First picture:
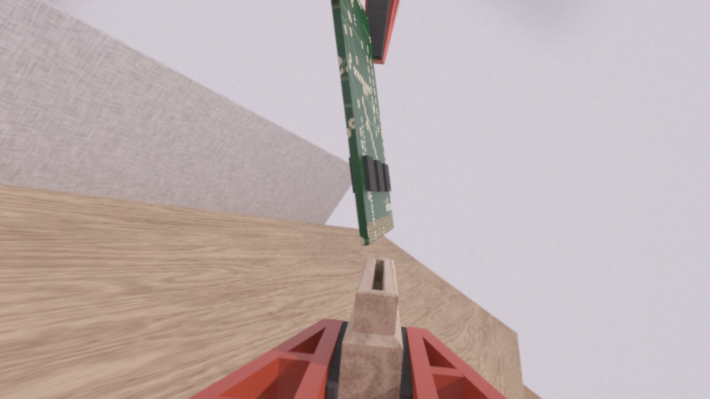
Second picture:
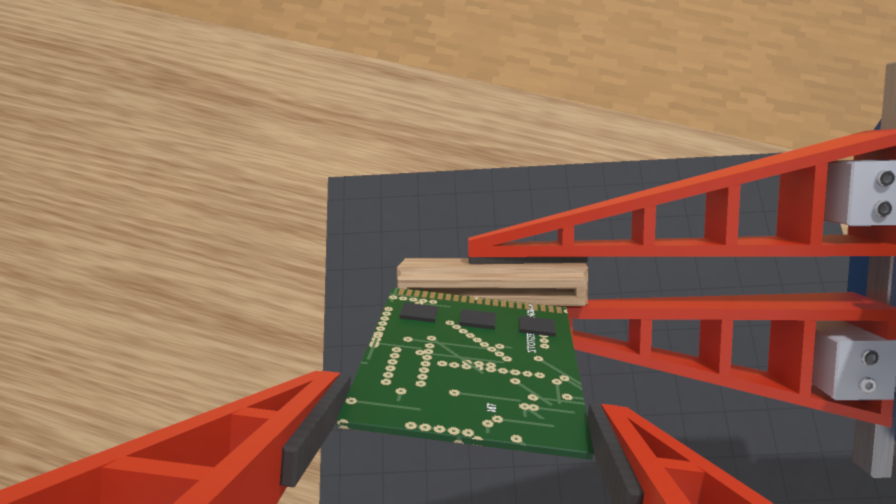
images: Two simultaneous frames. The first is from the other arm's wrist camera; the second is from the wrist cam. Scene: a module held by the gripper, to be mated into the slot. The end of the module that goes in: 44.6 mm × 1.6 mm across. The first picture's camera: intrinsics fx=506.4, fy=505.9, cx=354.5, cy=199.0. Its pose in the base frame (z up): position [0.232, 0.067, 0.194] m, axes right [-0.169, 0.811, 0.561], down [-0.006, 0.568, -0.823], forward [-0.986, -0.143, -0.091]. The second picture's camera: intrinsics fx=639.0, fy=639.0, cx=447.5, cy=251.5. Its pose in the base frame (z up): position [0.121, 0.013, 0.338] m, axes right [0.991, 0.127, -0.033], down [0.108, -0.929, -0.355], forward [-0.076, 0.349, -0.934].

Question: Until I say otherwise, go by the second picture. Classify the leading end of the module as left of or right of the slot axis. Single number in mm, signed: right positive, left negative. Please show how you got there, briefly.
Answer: Leading end at [478, 299], slot at [490, 292]
Gap along the axis ≈ 7.8 mm
Pushed straight in, it lands at [479, 293]
Its miss has a component of 10.5 px left
Scale that way ≈ 3.74 px/mm
Offset = 10.5 / 3.74 = 2.8 mm
Final answer: -2.8
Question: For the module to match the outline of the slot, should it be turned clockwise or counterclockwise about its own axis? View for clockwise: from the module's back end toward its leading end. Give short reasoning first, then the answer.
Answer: Across its leading end, its midline runs from [393, 290] to [564, 309]
Matched to the slot, that would run from [393, 299] to [565, 300]
So it's rolled about 7° clockwise
Final answer: Counterclockwise
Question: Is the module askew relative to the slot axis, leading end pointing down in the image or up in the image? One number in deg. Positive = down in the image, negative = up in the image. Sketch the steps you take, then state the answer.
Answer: Leading end at [478, 299]
50 mm back along its center line: [466, 415]
If it were straight, that would be at [466, 363]
The difference has a component of 54.0 px down in the image
At about 5.27 px/mm, that's 54.0 / 5.27 = 10.2 mm
Its back end leans asin(10.2 / 50) = 12° that way, so its leading end points up in the image
Final answer: -12
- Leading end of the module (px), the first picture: [380, 235]
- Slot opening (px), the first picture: [378, 271]
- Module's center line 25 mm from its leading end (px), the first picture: [367, 126]
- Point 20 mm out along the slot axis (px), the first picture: [386, 181]
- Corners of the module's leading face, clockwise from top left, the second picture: [393, 287], [565, 306], [564, 312], [393, 292]
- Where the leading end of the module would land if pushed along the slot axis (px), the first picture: [377, 269]
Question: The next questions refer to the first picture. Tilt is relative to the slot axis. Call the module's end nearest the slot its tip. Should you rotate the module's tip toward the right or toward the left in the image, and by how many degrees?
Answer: Toward the left, 12°
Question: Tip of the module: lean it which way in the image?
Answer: Left
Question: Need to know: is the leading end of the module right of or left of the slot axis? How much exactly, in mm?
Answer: 0.3 mm left
